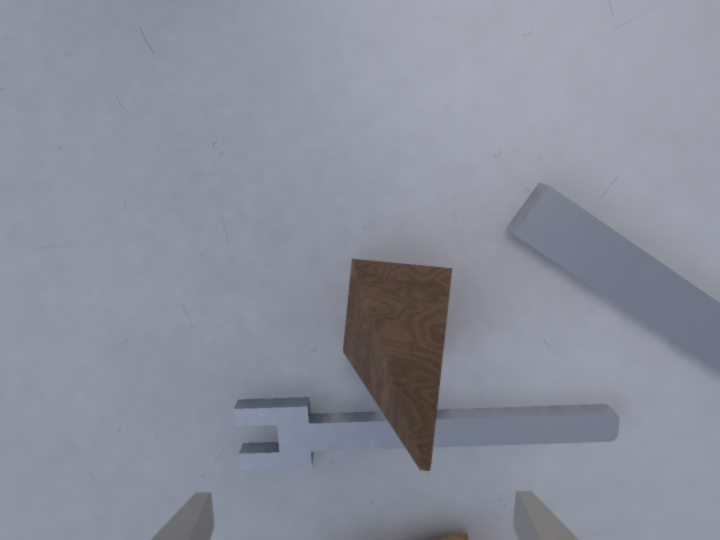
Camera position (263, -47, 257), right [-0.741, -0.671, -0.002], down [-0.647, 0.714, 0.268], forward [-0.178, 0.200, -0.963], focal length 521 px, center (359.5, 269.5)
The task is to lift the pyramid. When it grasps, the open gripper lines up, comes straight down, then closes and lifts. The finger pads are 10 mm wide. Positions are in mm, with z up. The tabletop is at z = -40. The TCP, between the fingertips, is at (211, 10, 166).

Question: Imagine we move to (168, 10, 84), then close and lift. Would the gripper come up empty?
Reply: No

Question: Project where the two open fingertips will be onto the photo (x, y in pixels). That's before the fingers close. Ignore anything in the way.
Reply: (361, 417) and (529, 416)
